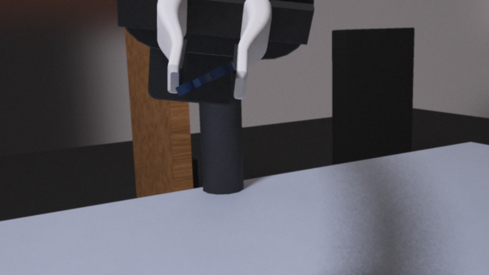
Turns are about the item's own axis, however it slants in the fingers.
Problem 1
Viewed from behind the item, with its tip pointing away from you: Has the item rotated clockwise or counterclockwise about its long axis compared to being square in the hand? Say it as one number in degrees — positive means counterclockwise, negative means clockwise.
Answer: -30
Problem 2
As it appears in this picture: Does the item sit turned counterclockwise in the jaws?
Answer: Yes
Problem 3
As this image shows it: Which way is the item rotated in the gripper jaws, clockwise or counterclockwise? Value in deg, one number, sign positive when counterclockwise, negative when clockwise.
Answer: +30
